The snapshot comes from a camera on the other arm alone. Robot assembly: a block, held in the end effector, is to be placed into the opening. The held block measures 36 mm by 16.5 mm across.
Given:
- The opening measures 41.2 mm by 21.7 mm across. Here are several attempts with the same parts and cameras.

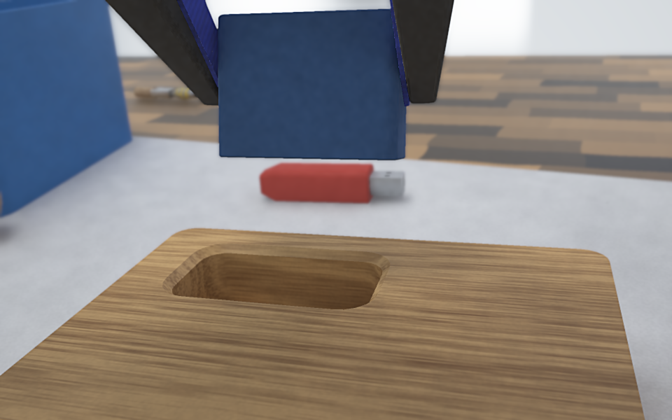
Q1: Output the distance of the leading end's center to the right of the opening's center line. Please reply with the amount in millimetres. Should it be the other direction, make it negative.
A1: 9
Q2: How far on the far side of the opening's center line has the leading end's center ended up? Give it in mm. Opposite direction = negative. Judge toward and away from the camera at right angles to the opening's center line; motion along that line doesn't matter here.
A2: 6
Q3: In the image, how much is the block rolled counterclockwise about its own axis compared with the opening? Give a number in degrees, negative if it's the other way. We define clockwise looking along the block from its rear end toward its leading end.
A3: 3
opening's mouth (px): (277, 272)
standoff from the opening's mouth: 22 mm

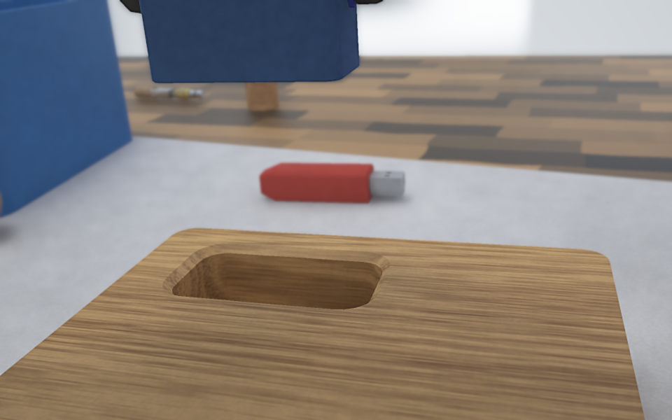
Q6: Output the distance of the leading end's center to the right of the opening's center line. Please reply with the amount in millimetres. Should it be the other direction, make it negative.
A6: 0
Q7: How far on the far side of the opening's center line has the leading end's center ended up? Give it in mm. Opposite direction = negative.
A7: 0
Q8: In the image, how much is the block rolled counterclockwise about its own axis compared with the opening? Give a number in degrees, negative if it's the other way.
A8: 0
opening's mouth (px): (277, 272)
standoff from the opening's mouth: 40 mm

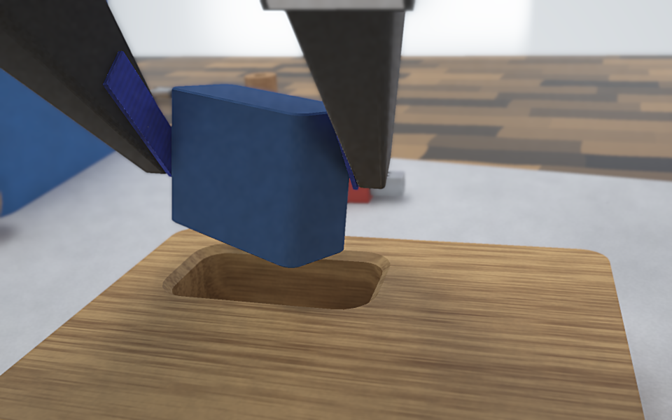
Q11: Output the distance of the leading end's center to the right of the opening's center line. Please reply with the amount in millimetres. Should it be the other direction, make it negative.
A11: -4
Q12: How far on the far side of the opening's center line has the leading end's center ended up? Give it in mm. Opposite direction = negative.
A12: 1
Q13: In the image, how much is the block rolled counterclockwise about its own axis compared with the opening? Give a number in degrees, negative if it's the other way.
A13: -25
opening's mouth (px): (277, 272)
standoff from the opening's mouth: 8 mm

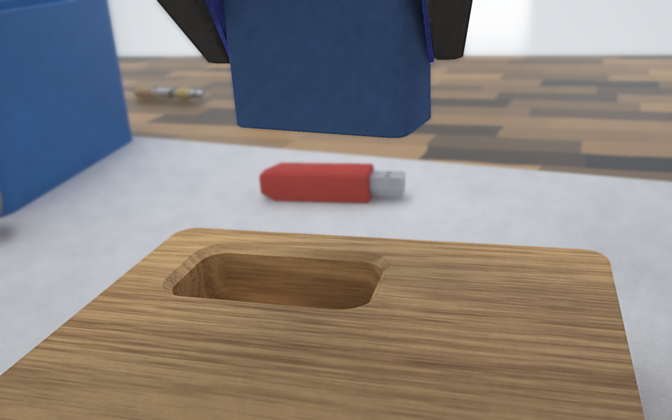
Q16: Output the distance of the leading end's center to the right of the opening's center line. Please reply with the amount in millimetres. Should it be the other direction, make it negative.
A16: 13
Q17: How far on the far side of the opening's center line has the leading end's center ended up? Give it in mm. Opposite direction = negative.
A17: 3
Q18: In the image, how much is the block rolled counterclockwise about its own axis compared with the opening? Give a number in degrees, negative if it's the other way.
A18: -11
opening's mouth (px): (277, 272)
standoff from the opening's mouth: 30 mm

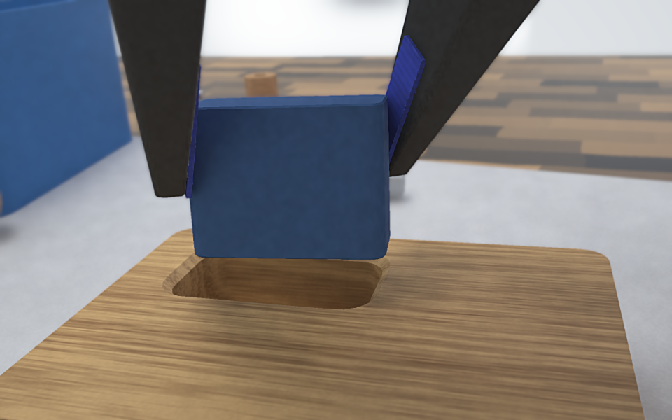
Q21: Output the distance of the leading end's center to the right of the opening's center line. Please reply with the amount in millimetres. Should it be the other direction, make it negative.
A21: 4
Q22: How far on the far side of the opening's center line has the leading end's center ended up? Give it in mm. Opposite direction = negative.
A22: -6
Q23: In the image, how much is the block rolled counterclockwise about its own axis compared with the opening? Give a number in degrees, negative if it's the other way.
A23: 8
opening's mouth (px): (277, 272)
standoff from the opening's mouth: 8 mm

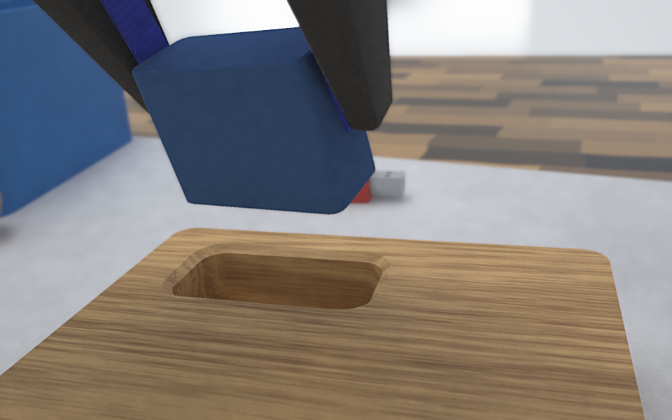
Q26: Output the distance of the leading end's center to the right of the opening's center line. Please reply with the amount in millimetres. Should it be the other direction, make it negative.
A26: 2
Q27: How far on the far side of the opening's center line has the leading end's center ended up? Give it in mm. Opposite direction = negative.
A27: -3
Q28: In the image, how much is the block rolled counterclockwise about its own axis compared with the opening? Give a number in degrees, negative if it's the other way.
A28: -14
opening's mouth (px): (277, 272)
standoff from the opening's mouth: 20 mm

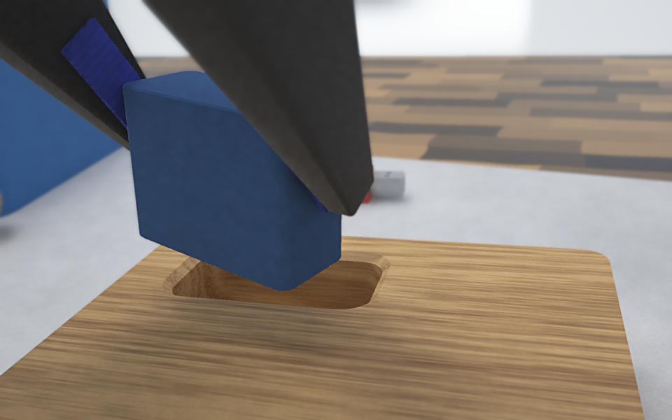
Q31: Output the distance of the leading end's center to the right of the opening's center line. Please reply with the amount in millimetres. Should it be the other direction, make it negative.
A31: -7
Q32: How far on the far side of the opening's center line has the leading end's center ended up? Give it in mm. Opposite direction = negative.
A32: -14
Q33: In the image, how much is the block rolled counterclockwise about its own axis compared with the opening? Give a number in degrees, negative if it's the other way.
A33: -20
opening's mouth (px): (277, 272)
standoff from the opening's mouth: 13 mm

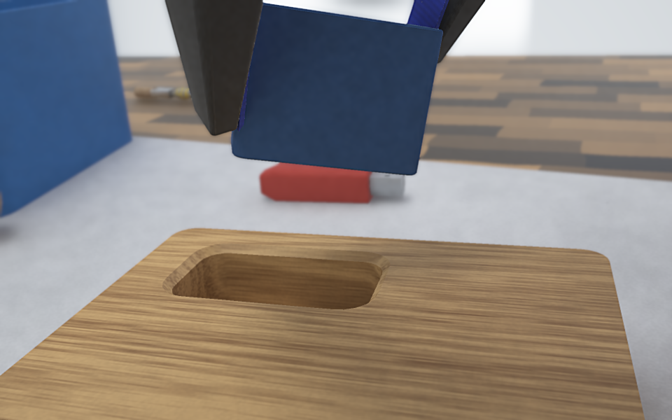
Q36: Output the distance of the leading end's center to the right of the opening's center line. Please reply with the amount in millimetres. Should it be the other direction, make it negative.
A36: 11
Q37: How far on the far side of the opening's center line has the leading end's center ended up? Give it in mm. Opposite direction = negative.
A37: 4
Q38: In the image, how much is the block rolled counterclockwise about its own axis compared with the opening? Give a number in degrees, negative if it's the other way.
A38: 25
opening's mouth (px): (277, 272)
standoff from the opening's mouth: 22 mm
